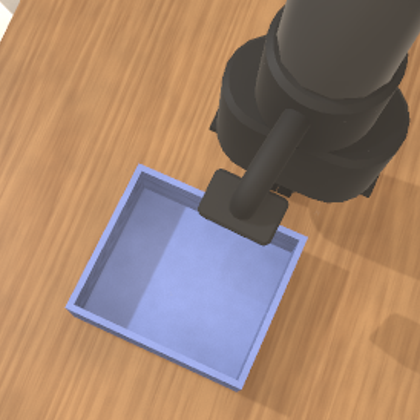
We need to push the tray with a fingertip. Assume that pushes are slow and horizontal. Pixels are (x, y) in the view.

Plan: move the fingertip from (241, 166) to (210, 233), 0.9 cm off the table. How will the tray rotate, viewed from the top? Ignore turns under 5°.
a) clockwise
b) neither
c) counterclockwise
b
